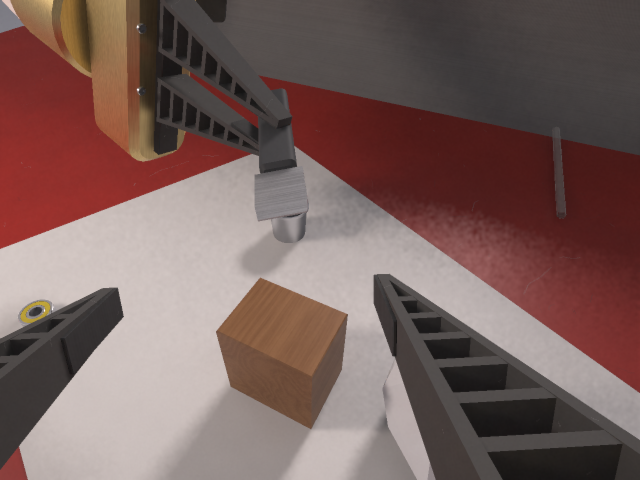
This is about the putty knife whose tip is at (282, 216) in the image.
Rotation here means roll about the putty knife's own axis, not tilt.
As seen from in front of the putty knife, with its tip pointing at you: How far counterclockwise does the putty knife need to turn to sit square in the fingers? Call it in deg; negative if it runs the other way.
-24
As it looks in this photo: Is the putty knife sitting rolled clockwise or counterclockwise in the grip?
Counterclockwise
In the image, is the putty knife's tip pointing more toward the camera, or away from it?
Toward
